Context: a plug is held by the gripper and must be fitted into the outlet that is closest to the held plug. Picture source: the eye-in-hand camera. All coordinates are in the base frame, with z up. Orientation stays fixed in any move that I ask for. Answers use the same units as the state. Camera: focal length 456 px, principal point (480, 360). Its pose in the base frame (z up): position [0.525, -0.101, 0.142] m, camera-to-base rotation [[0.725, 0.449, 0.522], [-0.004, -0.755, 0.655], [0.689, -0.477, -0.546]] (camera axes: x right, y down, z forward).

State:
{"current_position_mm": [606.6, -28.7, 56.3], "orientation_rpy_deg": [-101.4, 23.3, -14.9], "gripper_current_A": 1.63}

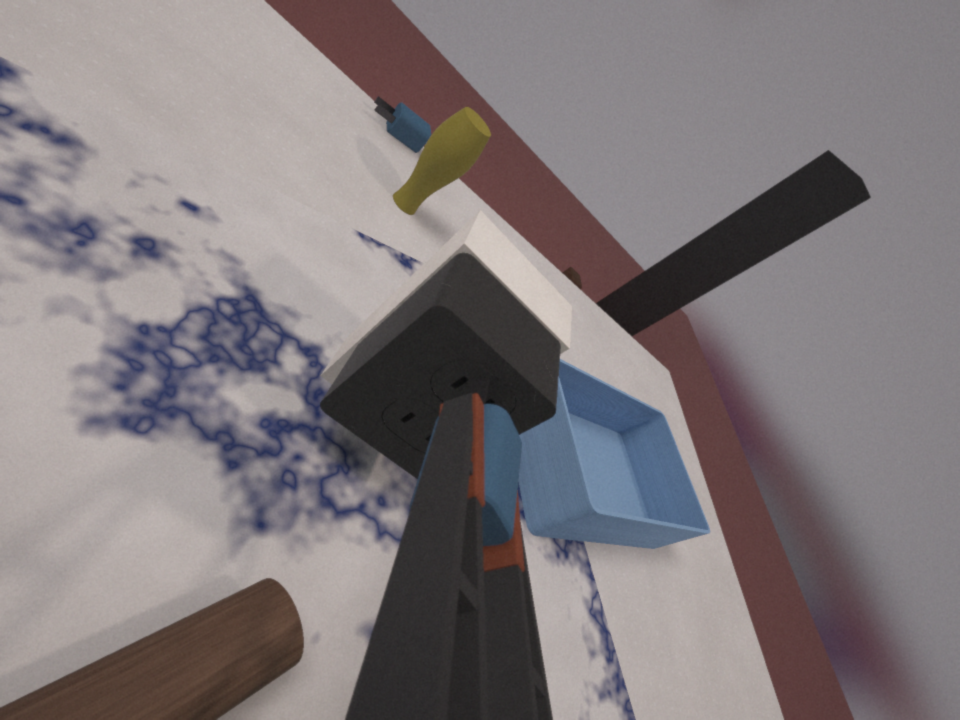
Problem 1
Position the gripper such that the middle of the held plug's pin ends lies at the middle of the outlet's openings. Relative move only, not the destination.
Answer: [-1.4, 2.3, -5.6]
